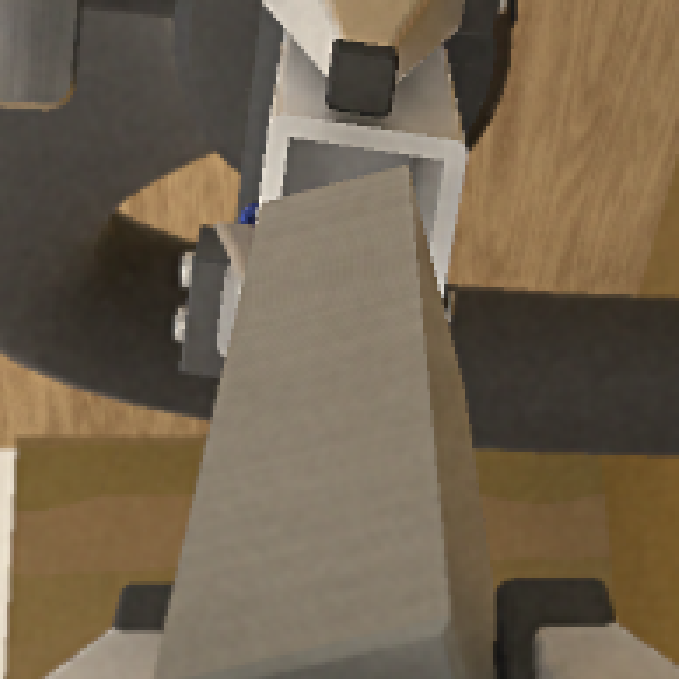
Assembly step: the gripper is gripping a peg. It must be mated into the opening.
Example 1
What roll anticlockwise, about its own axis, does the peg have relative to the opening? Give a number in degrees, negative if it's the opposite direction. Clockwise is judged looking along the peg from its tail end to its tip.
+23
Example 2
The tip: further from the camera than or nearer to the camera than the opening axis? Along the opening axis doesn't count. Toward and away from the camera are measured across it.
nearer
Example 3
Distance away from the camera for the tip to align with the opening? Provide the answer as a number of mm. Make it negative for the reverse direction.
+3.6
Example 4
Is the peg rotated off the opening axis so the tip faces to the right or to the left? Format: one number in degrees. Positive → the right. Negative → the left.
0
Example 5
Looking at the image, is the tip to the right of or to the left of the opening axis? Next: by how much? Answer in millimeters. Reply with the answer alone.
1.5 mm right
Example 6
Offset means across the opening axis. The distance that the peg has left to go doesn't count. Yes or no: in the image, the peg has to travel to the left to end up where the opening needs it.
Yes
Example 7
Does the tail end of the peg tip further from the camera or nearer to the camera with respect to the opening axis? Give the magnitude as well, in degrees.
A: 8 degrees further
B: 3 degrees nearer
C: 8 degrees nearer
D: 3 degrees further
B
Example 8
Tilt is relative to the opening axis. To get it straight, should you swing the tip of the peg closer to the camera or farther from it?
closer
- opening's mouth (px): (350, 262)
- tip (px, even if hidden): (364, 295)
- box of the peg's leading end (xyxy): [269, 170, 456, 414]
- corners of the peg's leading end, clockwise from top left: (269, 205), (403, 170), (456, 381), (327, 414)
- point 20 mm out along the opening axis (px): (349, 318)
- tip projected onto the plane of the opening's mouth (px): (363, 230)
